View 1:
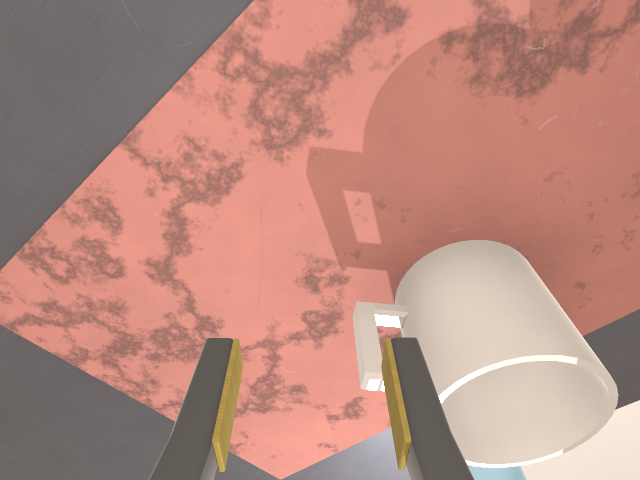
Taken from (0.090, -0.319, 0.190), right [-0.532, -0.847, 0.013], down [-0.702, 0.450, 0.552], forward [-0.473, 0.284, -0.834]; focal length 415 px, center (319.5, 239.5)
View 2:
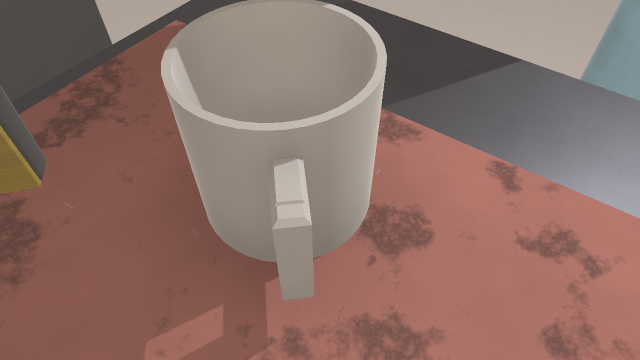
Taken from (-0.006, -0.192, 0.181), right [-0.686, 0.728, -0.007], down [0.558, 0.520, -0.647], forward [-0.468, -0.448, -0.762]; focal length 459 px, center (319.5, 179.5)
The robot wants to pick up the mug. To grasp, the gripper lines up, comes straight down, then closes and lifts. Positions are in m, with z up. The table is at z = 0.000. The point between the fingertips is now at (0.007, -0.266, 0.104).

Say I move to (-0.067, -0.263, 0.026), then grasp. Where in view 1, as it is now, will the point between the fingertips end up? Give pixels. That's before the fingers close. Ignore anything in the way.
(382, 320)

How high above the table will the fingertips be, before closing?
0.026 m

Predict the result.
It's held firmly, and lifts cleanly.

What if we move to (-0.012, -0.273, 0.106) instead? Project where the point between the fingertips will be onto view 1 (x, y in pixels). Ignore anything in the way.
(363, 382)

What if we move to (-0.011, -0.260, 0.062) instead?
(324, 304)

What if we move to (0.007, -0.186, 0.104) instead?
(125, 435)

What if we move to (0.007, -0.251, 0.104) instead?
(272, 370)
